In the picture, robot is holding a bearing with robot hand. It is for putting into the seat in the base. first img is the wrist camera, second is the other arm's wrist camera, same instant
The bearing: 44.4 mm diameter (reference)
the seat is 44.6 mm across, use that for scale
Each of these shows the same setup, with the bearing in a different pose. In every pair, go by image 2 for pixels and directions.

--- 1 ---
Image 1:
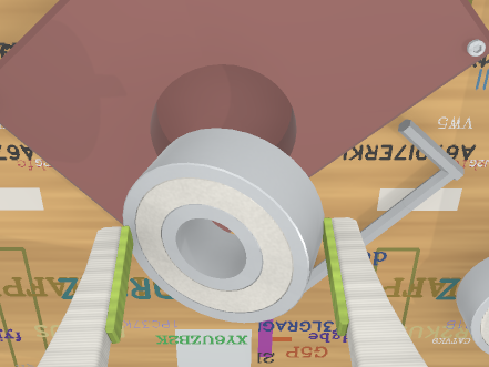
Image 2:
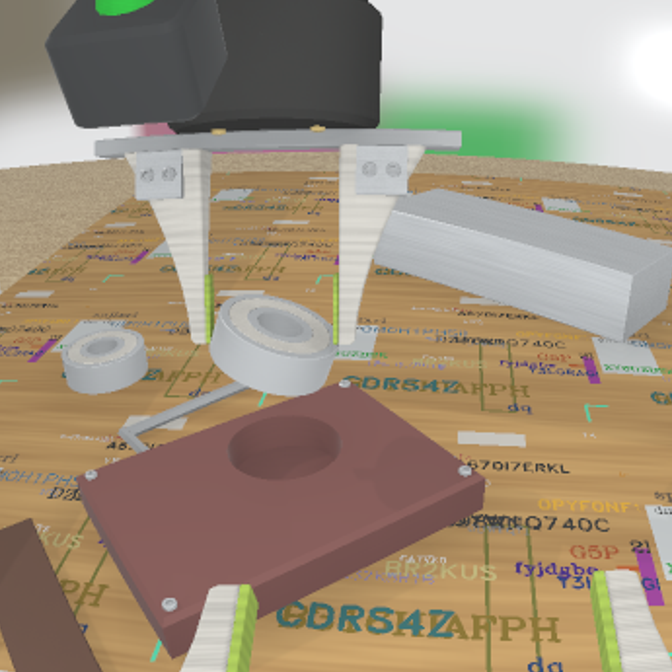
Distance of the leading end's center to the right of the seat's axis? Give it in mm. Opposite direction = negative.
-3.0

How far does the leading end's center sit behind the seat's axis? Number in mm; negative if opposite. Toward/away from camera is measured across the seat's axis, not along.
1.7

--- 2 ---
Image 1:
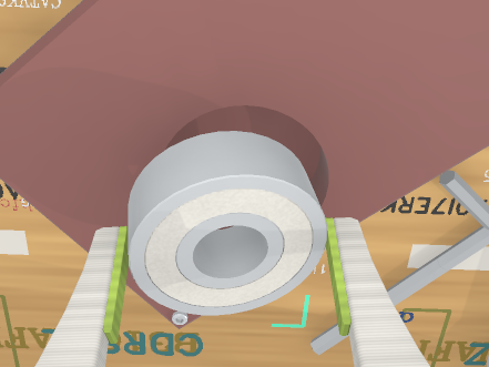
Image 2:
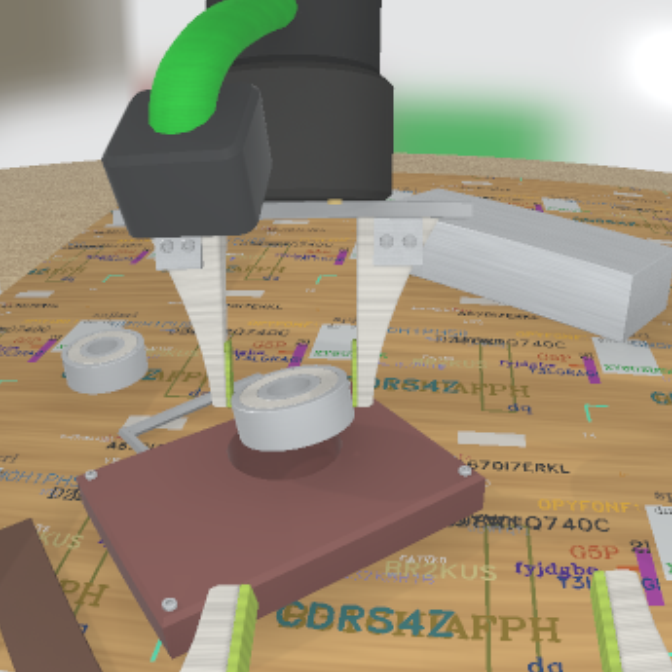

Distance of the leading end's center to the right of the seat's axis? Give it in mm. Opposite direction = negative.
5.5

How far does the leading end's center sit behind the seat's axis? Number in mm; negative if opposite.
-1.4

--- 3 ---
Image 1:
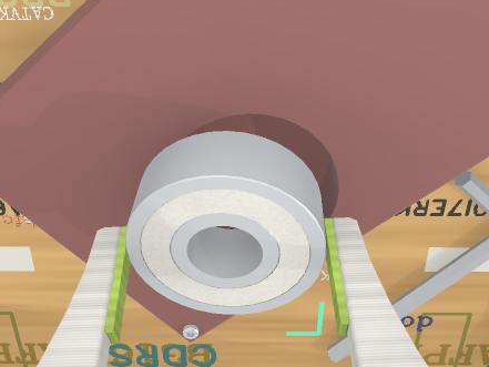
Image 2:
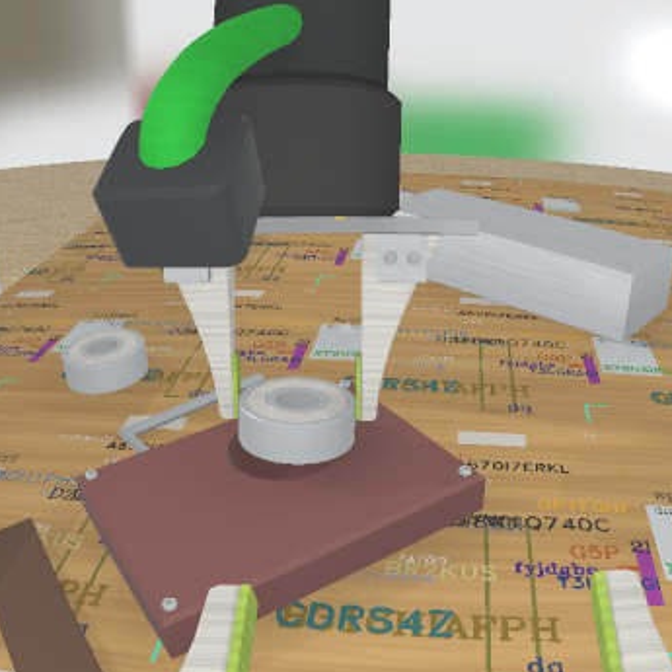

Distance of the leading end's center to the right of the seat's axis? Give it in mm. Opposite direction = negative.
5.0
